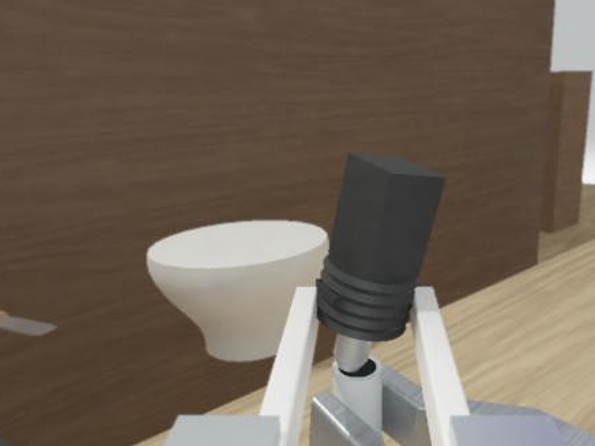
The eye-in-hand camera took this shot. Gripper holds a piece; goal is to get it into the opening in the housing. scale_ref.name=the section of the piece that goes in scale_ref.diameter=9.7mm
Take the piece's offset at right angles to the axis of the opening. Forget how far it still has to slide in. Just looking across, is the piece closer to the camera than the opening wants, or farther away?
closer
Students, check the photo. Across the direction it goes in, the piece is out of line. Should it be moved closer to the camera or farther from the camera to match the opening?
Farther
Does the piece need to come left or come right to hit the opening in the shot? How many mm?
Right, 2.5 mm
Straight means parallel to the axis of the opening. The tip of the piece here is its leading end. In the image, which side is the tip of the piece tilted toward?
Left
